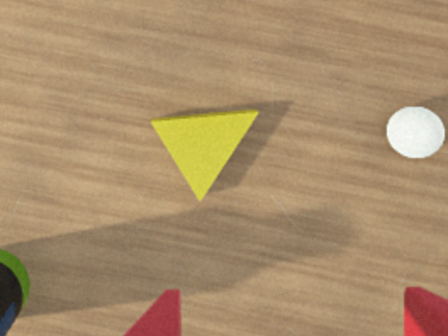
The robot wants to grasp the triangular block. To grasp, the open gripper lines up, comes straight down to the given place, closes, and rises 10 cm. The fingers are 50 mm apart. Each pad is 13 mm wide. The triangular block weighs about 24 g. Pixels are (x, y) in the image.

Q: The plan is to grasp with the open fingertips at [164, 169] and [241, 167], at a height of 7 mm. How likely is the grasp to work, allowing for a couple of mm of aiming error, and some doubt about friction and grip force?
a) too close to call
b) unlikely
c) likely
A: a
